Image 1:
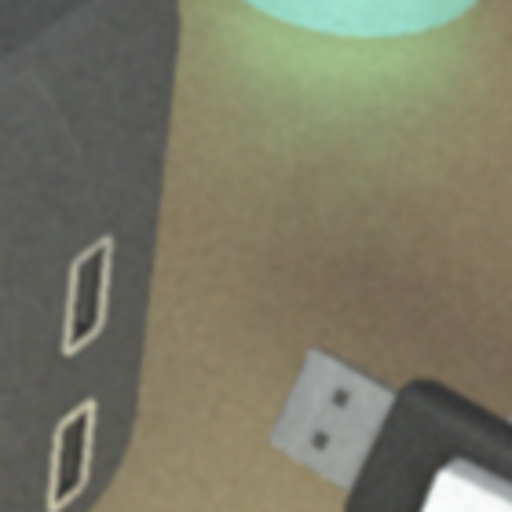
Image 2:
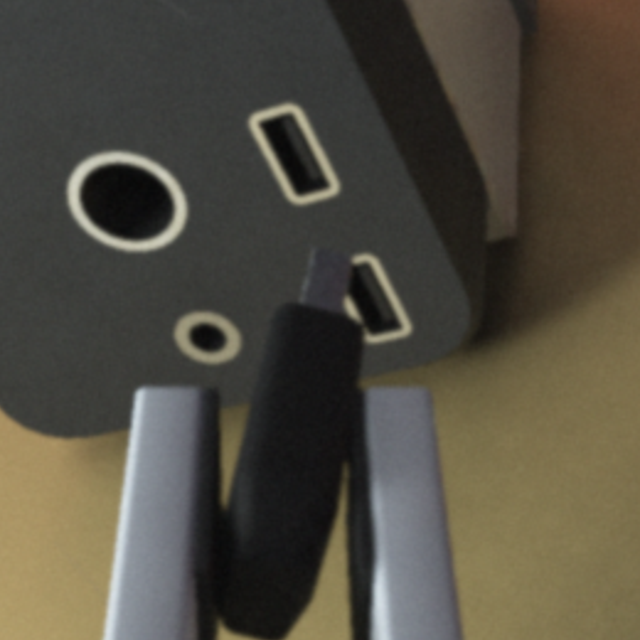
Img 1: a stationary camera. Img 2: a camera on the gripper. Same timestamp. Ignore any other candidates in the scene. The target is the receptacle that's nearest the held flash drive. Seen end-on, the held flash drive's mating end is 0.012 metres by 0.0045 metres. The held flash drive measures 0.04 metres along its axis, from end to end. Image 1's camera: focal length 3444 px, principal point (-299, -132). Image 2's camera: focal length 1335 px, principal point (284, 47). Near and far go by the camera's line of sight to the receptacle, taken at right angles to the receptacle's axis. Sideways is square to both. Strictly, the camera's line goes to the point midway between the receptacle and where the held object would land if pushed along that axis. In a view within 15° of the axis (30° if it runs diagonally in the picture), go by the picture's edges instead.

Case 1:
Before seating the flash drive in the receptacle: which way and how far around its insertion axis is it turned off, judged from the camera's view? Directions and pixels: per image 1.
clockwise 34°
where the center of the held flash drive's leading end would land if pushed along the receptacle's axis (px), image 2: (350, 161)

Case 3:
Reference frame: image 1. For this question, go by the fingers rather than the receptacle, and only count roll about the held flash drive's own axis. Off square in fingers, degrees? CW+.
+10°

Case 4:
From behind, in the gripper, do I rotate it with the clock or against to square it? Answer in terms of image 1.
against
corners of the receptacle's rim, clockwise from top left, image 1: (77, 264), (106, 242), (97, 326), (69, 348)

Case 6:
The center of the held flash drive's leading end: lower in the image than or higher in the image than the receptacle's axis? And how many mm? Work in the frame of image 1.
higher, 2.4 mm

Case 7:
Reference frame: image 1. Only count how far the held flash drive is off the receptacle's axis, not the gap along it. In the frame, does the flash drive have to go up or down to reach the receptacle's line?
It has to go down in the frame.
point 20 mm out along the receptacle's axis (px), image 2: (268, 254)
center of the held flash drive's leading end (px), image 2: (324, 290)
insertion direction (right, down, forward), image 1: [-0.72, -0.40, 0.56]
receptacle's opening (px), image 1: (87, 296)
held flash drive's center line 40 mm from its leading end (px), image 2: (261, 597)
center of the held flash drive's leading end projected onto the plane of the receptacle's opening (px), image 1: (120, 290)

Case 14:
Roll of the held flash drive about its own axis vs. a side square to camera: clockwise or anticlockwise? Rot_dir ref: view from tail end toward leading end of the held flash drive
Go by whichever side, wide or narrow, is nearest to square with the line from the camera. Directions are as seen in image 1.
anticlockwise
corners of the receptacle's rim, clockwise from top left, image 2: (255, 121), (292, 110), (332, 188), (296, 198)
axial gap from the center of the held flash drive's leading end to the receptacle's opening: 24.7 mm
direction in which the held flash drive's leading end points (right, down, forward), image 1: [-0.72, -0.40, 0.56]
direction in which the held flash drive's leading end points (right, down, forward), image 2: [0.16, -0.51, 0.85]
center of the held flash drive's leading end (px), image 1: (296, 394)
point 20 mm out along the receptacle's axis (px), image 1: (230, 381)
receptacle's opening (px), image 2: (294, 155)

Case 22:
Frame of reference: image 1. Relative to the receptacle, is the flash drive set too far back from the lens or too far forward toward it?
Too far back from the lens, 6.7 mm.
